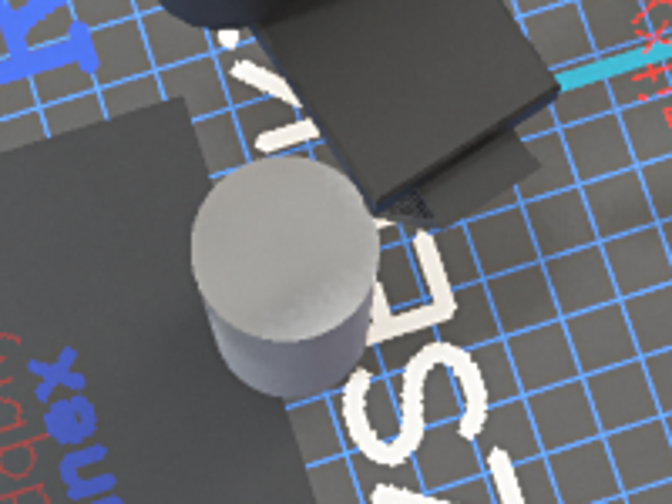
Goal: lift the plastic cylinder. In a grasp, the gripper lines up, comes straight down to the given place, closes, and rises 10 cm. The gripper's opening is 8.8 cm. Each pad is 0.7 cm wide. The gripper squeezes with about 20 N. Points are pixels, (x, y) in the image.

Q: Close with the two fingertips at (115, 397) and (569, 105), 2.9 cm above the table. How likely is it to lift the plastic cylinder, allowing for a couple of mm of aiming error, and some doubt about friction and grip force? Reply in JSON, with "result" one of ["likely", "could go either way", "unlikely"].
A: {"result": "likely"}
